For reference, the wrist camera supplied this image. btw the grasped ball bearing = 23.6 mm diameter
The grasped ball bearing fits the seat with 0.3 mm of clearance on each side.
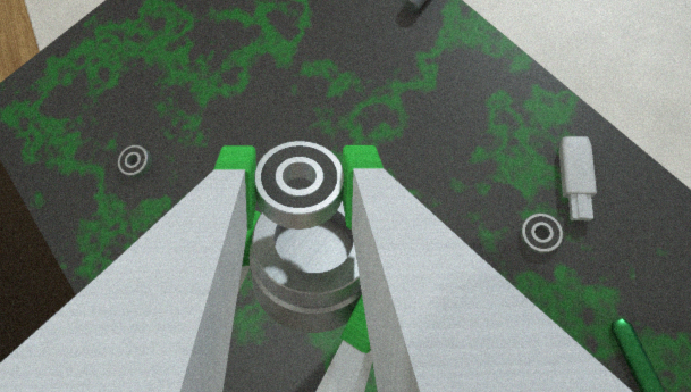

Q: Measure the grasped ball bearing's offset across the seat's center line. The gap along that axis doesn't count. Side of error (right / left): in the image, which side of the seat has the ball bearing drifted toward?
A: Left
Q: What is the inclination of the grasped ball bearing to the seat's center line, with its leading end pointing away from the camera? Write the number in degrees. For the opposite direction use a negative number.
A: 2.2
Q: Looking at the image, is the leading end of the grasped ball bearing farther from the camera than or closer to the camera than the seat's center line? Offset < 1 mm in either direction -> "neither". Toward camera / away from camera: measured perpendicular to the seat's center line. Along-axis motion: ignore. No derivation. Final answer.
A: neither
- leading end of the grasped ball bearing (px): (299, 191)
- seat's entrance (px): (314, 236)
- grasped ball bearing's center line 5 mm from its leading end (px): (299, 180)
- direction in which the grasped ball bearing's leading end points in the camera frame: [-0.04, 0.65, 0.76]
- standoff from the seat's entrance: 23.2 mm
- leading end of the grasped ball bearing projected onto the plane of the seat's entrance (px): (299, 237)
